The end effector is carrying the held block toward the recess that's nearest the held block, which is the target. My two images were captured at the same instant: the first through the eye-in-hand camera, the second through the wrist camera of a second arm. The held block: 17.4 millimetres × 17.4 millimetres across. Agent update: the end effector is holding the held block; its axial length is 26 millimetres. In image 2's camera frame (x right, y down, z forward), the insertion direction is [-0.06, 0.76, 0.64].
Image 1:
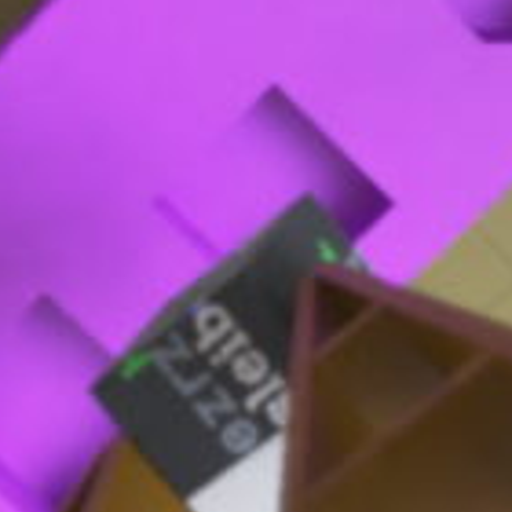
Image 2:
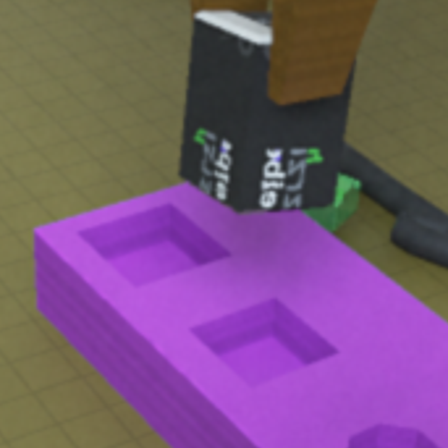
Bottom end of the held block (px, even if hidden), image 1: [298, 318]
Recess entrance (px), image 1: [273, 204]
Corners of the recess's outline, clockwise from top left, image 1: [149, 204], [274, 81], [397, 204], [272, 321]
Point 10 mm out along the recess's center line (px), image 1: [277, 230]
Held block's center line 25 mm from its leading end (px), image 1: [237, 413]
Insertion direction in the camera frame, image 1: [-0.03, -0.34, 0.94]
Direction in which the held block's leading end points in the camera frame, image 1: [0.21, -0.32, 0.92]
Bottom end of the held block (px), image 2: [255, 194]
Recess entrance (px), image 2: [263, 340]
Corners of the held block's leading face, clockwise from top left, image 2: [185, 182], [269, 176], [326, 207], [239, 215]
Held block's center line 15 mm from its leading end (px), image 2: [267, 97]
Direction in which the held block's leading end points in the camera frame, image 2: [-0.12, 0.89, 0.44]
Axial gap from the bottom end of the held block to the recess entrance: 28.2 mm
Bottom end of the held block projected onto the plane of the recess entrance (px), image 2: [244, 342]
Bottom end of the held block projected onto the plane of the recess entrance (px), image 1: [285, 233]
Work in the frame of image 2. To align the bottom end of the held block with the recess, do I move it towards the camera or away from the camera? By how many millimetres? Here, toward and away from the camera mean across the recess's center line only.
Away, 0.9 mm
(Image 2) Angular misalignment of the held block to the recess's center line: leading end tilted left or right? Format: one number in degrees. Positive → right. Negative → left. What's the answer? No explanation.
-2
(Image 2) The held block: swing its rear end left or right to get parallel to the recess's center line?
Left
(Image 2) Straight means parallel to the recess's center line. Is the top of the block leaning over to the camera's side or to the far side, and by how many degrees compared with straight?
To the far side, 14 degrees.
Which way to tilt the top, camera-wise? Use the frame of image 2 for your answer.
Toward the camera.
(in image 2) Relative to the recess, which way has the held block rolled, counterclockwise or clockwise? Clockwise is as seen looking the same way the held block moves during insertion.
Clockwise
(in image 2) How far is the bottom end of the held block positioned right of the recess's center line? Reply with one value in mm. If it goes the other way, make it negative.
-3.2
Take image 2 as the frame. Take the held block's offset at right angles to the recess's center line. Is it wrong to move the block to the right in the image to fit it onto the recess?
No
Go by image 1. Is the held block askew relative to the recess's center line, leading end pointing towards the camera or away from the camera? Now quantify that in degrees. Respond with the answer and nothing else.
Away, 3°
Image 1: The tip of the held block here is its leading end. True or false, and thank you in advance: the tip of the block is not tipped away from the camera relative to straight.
False
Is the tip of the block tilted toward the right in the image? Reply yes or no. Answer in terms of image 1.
yes
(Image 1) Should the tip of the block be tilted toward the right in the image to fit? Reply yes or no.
no
